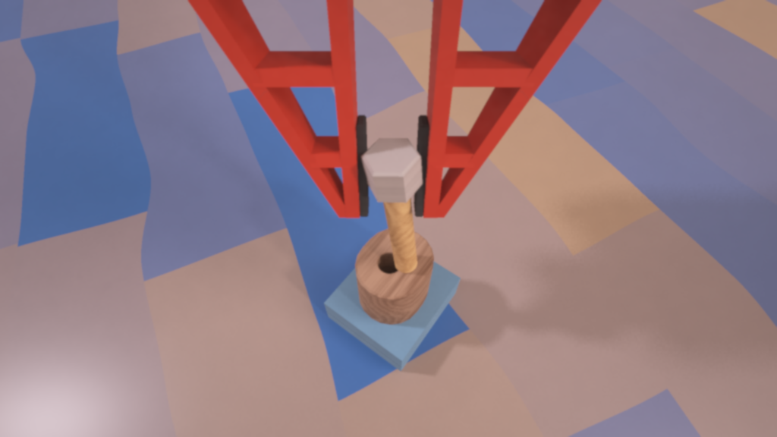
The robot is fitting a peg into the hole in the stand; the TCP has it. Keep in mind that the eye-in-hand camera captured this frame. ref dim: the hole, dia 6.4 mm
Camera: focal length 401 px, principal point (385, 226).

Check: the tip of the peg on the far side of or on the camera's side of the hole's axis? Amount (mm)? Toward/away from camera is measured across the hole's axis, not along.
0 mm

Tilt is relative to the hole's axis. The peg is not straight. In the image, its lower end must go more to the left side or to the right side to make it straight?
left

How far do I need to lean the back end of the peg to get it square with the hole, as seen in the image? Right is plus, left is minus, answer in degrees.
6°

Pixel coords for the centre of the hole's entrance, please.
(389, 262)

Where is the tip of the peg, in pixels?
(406, 263)

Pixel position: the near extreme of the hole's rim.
(388, 273)

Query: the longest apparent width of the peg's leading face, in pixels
22

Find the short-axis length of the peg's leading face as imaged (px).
19

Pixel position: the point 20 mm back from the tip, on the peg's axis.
(399, 220)

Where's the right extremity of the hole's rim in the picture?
(401, 263)

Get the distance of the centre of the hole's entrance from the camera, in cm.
10.9 cm

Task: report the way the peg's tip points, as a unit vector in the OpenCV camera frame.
[0.11, 0.56, 0.82]

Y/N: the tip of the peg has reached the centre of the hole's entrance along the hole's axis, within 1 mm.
Yes

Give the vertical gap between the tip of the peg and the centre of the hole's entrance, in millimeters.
0

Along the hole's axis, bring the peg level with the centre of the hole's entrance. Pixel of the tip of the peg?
(406, 263)
